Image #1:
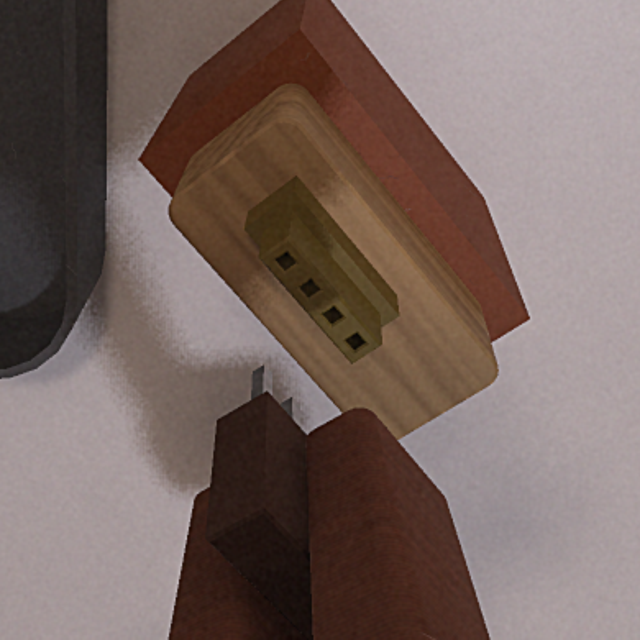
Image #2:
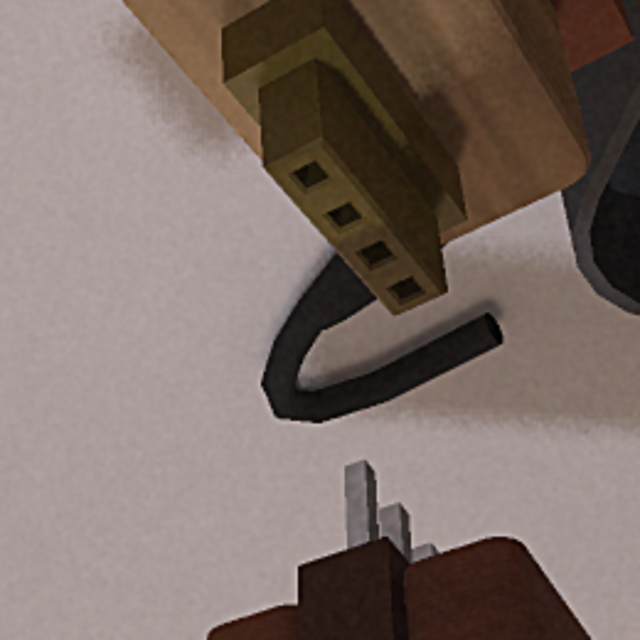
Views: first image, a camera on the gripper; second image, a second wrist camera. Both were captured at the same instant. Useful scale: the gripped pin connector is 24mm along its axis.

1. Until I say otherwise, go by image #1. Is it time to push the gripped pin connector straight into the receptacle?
Not yet. Tilt the gripped pin connector's back end 3° to the left and 4° toward the viewer, pivoting on its leading end. Turn it 3° anticlockwise, as seen from its back end. Move the gripped pin connector 1.3 mm to the right. Then slide it straight in.
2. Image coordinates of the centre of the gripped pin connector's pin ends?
[304, 420]
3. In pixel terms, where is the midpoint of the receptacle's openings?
[321, 303]
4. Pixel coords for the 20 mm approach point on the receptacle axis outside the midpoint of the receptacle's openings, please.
[317, 382]
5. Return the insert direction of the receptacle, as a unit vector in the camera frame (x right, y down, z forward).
[0.10, -0.41, 0.91]
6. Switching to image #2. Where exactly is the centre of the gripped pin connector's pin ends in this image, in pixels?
[410, 531]
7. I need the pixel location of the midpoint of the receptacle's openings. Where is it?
[361, 236]
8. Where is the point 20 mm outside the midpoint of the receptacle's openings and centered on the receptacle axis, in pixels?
[382, 437]
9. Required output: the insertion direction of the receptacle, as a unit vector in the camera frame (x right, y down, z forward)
[-0.05, -0.83, 0.56]
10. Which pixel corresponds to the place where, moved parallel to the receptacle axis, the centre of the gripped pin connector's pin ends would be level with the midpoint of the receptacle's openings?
[376, 239]
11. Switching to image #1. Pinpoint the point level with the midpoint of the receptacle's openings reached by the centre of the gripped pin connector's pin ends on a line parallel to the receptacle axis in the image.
[311, 301]
